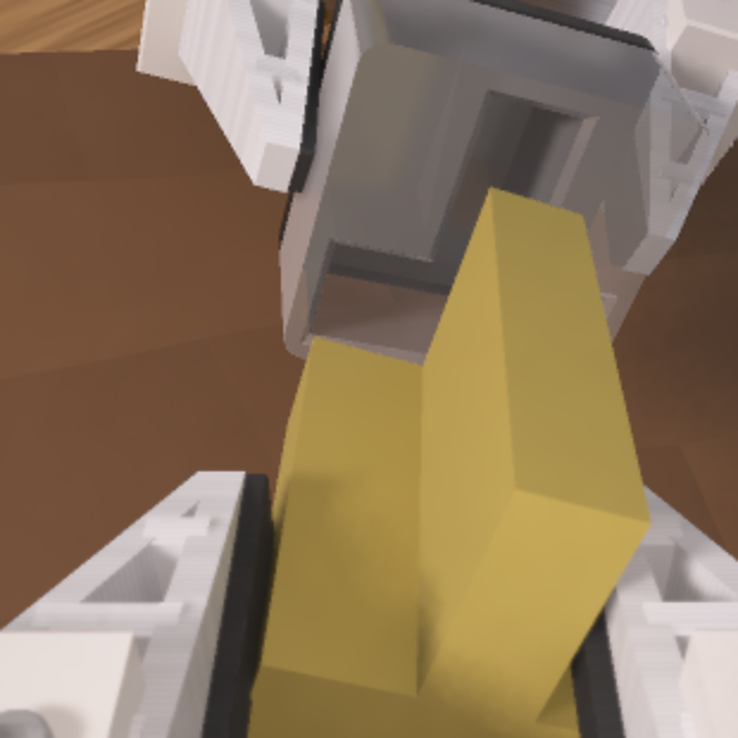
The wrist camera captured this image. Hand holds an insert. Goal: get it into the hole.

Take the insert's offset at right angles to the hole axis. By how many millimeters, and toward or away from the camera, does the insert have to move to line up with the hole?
1.7 mm away from the camera.
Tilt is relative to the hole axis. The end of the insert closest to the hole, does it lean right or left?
It leans right.
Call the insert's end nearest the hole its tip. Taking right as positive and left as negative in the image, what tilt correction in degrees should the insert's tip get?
-6°
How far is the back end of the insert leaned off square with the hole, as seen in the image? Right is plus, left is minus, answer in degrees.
-6°
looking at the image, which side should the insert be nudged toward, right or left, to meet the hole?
right
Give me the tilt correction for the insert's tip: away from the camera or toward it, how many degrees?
Toward the camera, 6°
